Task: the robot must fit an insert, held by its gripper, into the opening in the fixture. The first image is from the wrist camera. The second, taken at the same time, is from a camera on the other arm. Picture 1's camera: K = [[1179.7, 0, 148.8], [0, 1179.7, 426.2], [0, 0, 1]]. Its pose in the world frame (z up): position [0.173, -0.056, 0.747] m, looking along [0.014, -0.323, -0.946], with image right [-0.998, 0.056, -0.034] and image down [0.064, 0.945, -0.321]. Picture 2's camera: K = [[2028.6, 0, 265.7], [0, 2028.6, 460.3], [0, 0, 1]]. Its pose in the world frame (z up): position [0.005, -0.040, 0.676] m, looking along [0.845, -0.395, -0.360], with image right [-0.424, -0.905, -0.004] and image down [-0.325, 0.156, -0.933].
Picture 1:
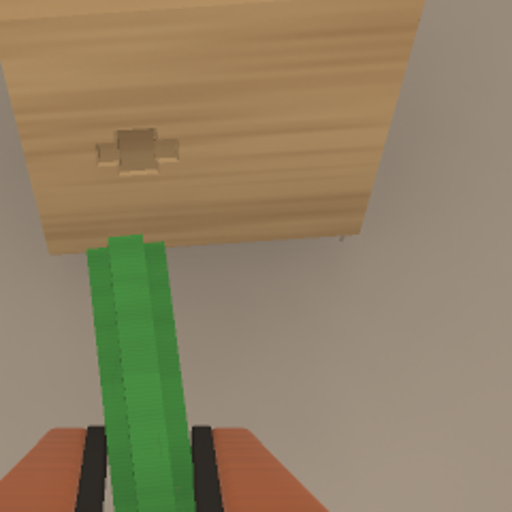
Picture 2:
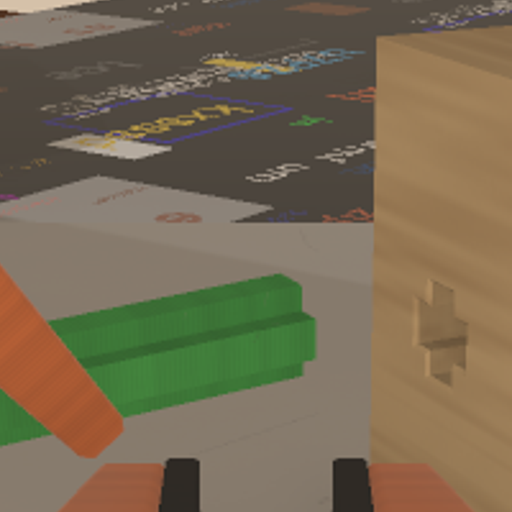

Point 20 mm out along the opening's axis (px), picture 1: (145, 293)
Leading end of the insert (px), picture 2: (292, 324)
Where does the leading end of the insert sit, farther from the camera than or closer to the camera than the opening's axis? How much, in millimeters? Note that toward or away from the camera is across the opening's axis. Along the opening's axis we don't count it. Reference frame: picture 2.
Farther, 1.1 mm
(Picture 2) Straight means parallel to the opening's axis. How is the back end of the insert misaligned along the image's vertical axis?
Tilted down
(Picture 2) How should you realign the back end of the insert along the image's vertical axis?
Tilt it up
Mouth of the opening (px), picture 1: (136, 152)
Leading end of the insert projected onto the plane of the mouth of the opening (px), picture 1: (119, 142)
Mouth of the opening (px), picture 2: (439, 335)
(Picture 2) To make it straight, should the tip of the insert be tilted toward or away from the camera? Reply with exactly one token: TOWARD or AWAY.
TOWARD
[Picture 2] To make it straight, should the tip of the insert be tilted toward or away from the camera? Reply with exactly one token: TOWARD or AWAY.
TOWARD
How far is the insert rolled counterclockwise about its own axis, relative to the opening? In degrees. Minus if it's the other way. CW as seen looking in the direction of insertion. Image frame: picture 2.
-2.0
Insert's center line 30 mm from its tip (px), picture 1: (153, 489)
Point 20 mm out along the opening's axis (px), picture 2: (259, 362)
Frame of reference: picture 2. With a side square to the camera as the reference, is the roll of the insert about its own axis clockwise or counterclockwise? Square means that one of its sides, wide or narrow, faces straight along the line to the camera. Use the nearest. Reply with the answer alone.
Clockwise
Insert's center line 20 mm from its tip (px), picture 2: (106, 365)
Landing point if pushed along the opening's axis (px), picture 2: (429, 304)
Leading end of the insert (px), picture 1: (125, 252)
